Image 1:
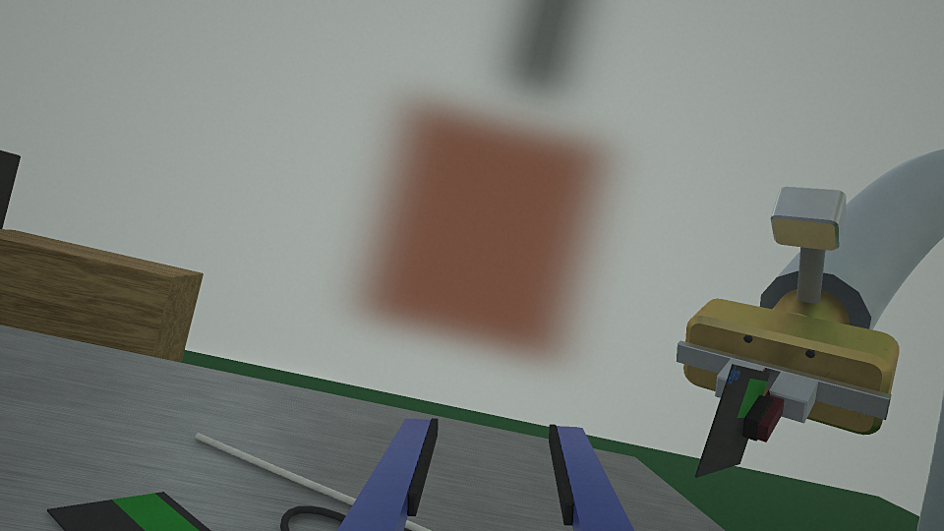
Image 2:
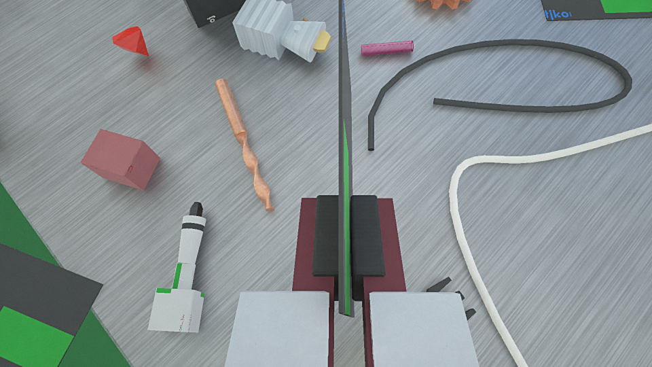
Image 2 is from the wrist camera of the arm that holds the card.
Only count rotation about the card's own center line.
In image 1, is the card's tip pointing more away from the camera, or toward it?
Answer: toward

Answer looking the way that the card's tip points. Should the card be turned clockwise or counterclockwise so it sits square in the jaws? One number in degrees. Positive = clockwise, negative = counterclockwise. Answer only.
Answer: +4

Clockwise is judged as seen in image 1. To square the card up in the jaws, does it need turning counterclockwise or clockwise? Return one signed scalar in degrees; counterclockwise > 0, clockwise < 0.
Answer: +4

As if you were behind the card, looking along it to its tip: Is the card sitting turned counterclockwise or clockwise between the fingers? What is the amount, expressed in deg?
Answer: counterclockwise, 4°

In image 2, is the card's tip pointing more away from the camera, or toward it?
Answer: away
